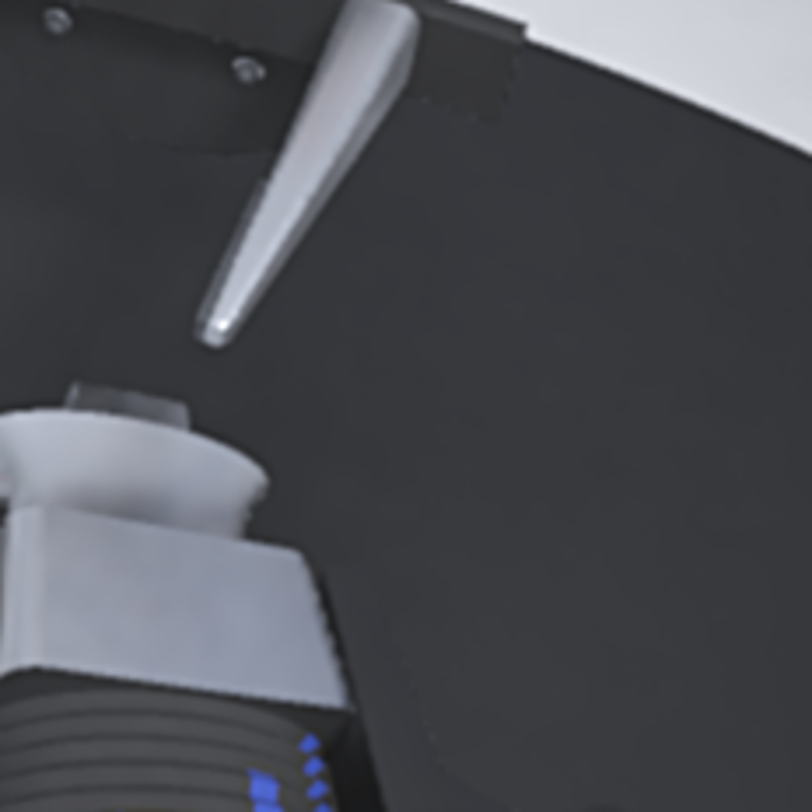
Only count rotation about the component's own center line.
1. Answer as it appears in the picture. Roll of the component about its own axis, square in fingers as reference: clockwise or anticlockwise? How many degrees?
15 degrees clockwise
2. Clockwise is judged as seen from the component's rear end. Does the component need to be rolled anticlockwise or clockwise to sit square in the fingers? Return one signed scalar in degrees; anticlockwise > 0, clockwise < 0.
15
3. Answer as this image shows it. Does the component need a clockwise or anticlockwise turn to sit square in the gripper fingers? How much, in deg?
15 degrees anticlockwise
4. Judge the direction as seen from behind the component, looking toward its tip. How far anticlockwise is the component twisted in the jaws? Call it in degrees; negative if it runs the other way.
-15
